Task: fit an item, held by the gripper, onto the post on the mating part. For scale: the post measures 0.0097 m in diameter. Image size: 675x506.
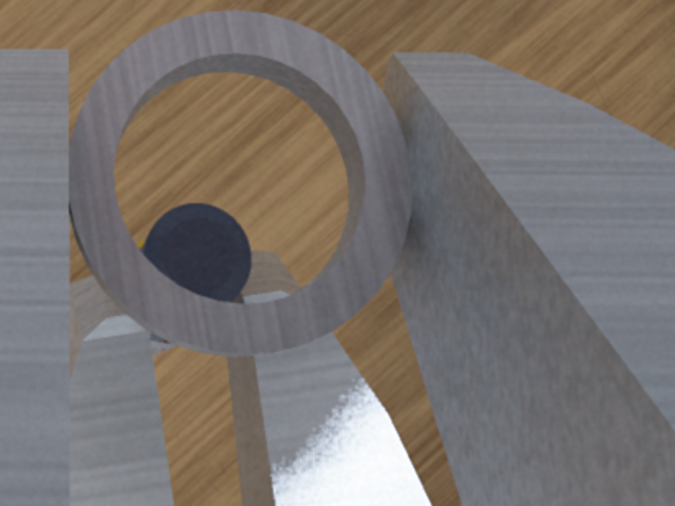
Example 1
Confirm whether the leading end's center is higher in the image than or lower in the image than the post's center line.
Higher

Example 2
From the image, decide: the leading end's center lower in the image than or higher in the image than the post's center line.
Higher
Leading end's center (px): (229, 187)
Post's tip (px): (199, 254)
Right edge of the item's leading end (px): (392, 187)
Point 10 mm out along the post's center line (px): (212, 240)

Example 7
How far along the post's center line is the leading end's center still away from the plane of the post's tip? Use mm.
Hard to tell when looking along the axis: probably 0 to 13 mm. A side view would settle it.
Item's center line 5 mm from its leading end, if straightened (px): (237, 177)
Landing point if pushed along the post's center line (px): (219, 200)
